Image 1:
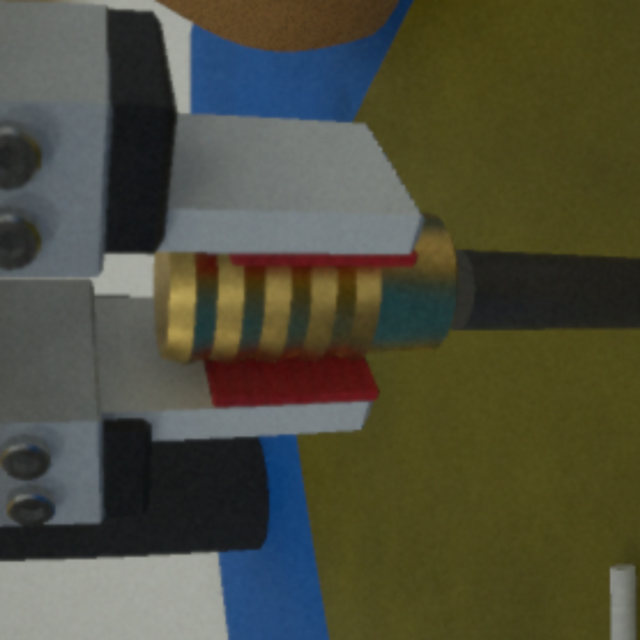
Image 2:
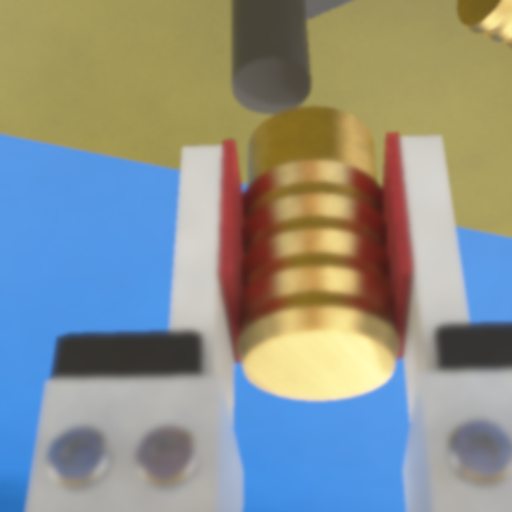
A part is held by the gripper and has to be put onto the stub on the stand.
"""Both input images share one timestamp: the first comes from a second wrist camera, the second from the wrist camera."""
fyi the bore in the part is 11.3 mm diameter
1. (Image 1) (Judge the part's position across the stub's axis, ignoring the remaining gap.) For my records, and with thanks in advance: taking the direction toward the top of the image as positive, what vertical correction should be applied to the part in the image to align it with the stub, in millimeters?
-1 mm
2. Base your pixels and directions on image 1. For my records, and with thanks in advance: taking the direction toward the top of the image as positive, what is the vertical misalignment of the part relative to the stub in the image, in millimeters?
+1 mm
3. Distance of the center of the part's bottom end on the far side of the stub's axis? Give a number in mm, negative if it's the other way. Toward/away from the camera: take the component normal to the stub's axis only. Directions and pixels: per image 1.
-7
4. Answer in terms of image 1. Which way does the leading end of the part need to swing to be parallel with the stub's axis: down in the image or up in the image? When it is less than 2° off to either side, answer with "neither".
neither
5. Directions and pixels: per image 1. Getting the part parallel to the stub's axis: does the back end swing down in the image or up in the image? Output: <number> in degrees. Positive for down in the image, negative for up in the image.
-1
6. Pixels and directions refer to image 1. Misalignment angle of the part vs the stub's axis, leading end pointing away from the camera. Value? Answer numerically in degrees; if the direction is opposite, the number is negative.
-1
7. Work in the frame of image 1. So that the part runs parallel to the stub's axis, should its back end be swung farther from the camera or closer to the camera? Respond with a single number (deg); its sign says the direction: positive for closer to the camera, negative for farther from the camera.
1
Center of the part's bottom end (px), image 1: (429, 281)
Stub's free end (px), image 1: (455, 289)
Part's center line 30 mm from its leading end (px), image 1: (177, 282)
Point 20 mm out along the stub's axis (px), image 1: (308, 287)
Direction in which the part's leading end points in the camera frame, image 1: [0.91, 0.00, 0.41]
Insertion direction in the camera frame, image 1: [0.91, 0.02, 0.42]
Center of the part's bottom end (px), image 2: (310, 147)
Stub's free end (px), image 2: (271, 86)
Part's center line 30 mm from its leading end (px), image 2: (318, 352)
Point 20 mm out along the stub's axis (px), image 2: (276, 208)
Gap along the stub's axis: 7 mm
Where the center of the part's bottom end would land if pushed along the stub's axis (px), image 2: (307, 109)
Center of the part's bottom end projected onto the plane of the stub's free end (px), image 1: (479, 283)
